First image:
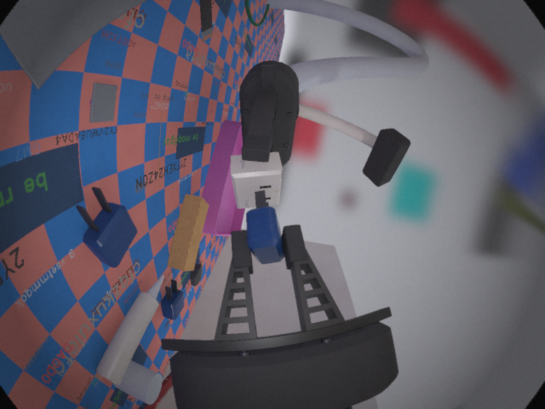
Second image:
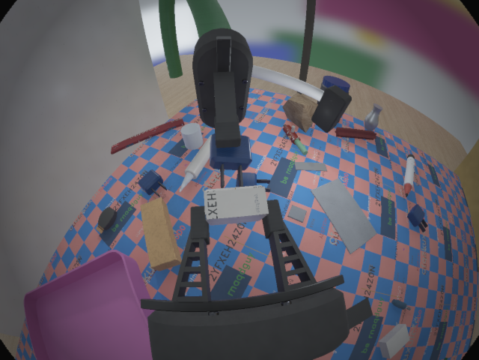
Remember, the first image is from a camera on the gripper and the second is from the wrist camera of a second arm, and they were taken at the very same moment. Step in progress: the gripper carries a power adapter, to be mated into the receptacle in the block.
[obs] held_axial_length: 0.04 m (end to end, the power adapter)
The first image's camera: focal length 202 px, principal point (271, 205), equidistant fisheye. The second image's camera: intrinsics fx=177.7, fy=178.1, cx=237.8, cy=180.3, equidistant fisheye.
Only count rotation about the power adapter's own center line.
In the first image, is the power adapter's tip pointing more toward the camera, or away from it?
away
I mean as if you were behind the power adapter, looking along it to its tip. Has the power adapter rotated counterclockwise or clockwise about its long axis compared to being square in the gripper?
counterclockwise
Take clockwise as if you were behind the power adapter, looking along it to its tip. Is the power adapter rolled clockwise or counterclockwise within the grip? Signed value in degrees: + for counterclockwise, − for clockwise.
11
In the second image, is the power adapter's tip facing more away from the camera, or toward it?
toward
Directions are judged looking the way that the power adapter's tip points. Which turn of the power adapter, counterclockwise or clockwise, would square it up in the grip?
clockwise
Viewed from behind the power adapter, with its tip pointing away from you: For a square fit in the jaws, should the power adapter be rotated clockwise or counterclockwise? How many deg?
11° clockwise
